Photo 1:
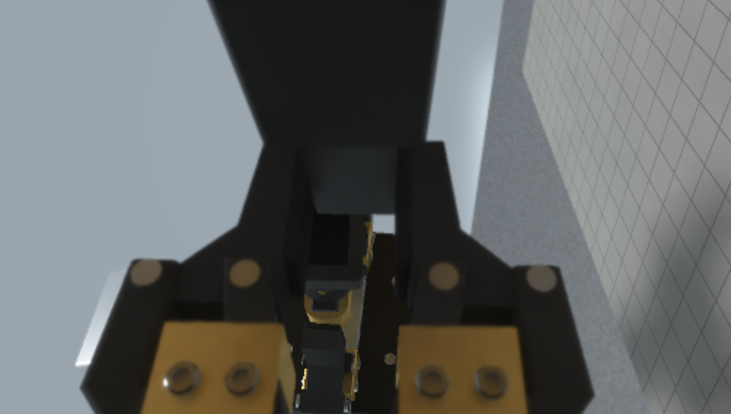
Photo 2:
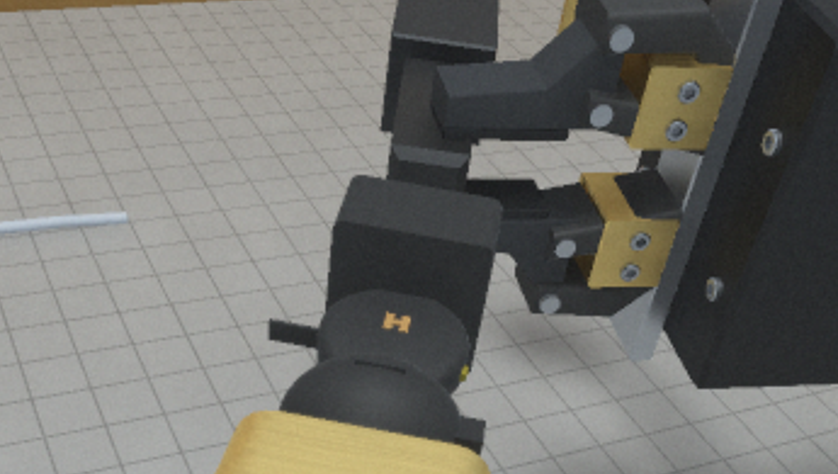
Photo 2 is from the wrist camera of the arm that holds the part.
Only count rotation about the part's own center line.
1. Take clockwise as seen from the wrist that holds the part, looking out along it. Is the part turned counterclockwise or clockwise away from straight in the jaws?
Clockwise
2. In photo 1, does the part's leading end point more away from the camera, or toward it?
Toward
